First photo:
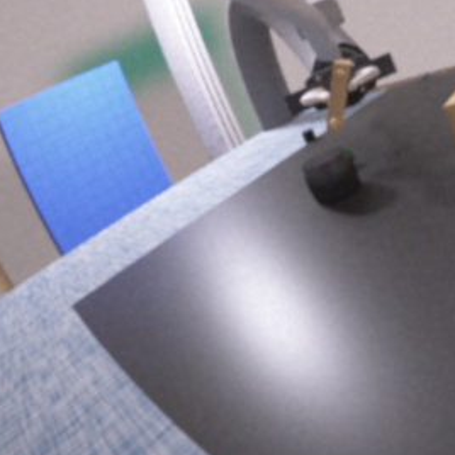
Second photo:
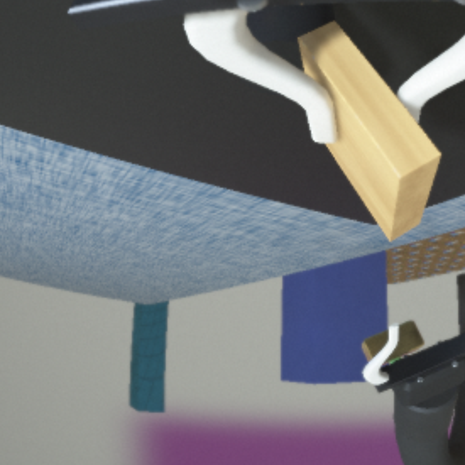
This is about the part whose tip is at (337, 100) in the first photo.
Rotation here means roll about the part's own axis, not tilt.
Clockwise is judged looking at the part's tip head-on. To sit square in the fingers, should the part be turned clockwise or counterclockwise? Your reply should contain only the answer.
counterclockwise
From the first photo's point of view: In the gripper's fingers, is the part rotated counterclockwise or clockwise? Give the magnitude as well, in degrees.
30° clockwise
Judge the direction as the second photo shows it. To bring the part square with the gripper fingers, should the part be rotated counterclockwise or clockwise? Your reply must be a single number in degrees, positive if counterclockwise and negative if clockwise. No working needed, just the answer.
-30
